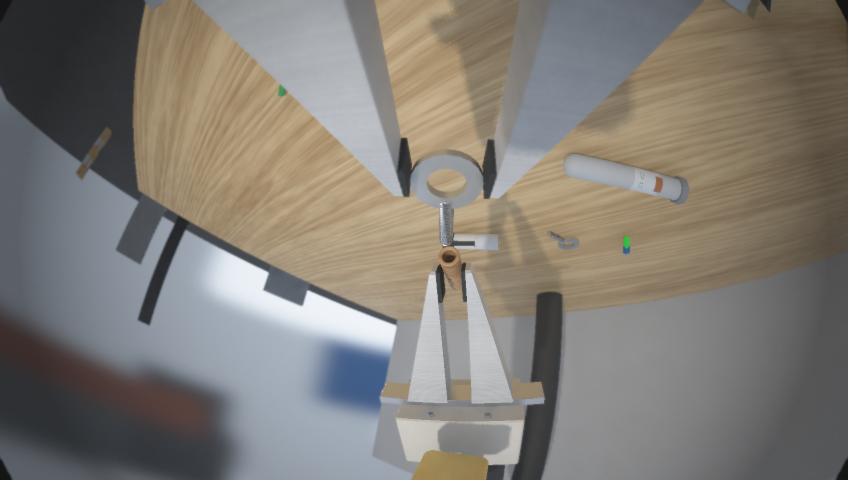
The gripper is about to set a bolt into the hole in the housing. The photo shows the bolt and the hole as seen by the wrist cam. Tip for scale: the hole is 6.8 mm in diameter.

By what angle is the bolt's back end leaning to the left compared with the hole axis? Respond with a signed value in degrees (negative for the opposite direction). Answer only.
-11

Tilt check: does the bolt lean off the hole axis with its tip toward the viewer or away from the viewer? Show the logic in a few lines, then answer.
Tip at (445, 240)
30 mm back along its center line: (446, 192)
If it were straight, that would be at (433, 203)
The difference has a component of 7.7 px away from the viewer
At about 2.21 px/mm, that's 7.7 / 2.21 = 3.5 mm
Its back end leans asin(3.5 / 30) = 7° that way, so its tip points toward the viewer
Answer: Toward
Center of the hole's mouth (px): (448, 255)
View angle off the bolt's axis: 37°
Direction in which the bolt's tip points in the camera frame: [0.05, 0.60, 0.80]
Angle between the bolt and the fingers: 19°
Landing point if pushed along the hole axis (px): (449, 251)
